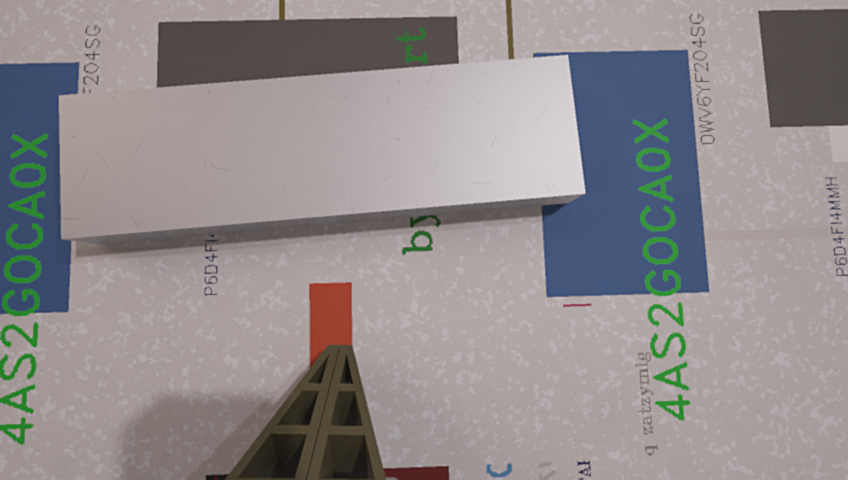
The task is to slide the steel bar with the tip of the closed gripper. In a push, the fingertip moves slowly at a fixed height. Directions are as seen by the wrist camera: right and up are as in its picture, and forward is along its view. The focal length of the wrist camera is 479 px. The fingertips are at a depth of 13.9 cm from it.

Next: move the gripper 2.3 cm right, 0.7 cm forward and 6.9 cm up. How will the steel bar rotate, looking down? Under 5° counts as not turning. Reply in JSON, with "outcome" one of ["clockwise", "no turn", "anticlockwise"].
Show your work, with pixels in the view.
The push goes from (341, 357) to (422, 125).
In the view, it goes mostly up.
The center of mass is at (326, 152).
The push's line passes right of the center of mass.
Pushing up, right of the center of mass, turns it counterclockwise.
Answer: {"outcome": "anticlockwise"}

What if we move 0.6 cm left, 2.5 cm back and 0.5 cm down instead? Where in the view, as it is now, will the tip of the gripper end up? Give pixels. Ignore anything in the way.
(296, 402)

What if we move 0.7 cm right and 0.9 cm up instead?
(365, 326)
